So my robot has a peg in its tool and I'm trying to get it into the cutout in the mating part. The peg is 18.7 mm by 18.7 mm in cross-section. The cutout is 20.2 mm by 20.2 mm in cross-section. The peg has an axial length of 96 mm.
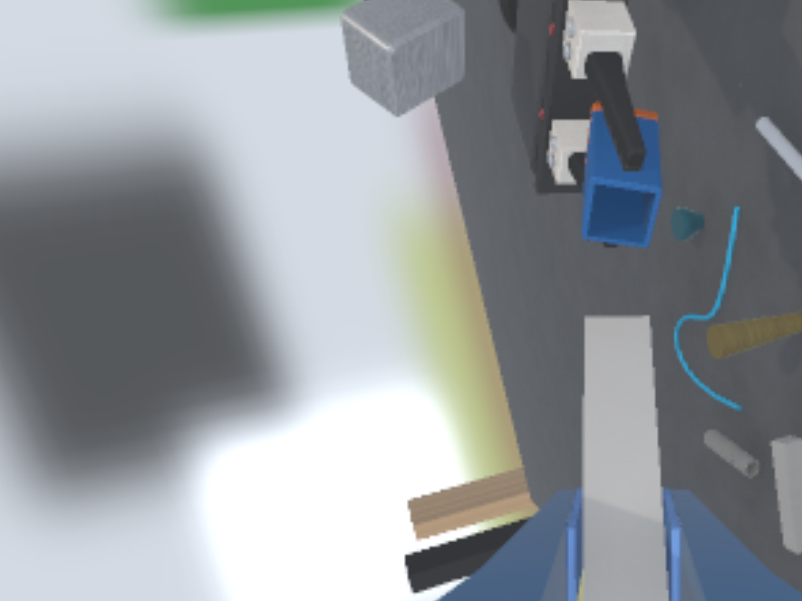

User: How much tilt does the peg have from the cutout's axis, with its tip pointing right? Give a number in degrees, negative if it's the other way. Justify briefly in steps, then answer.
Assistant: Tip at (617, 336)
50 mm back along its center line: (621, 478)
If it were straight, that would be at (616, 477)
The difference has a component of 5.2 px right
At about 3.87 px/mm, that's 5.2 / 3.87 = 1.3 mm
Its back end leans asin(1.3 / 50) = 1° that way, so its tip points left
Final answer: -1
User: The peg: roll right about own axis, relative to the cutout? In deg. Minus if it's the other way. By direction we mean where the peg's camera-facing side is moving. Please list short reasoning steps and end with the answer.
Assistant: Across its tip, its midline runs from (589, 337) to (644, 336)
Matched to the cutout, that would run from (589, 333) to (643, 339)
So it's rolled about 10° left
Final answer: -10
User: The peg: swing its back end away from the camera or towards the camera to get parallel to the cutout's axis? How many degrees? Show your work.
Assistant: Tip at (617, 336)
50 mm back along its center line: (621, 478)
If it were straight, that would be at (616, 477)
The difference has a component of 1.4 px away from the camera
At about 2.09 px/mm, that's 1.4 / 2.09 = 0.7 mm
Its back end leans asin(0.7 / 50) = 1° that way, so its tip points towards the camera
Final answer: 1 degree towards
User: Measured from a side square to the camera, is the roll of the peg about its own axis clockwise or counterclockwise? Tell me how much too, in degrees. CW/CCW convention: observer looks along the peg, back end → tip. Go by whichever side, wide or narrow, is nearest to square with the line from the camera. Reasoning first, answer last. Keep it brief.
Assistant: Across its tip, its midline runs from (589, 337) to (644, 336)
Square to the camera, that would run from (589, 337) to (644, 335)
So it's rolled about 1° clockwise
Final answer: 1 degree clockwise
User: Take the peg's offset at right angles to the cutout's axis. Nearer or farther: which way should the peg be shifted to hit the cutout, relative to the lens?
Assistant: Nearer
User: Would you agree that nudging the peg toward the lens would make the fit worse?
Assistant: No
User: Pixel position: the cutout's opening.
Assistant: (620, 215)
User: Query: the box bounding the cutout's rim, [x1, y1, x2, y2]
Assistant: [586, 183, 656, 243]
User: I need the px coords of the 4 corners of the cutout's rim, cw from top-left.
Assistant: (594, 183), (656, 193), (643, 243), (586, 235)
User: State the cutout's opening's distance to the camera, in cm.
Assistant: 24.3 cm
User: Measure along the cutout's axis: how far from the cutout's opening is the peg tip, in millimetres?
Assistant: 52.7 mm
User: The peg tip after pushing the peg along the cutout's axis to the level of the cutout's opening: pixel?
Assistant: (617, 224)
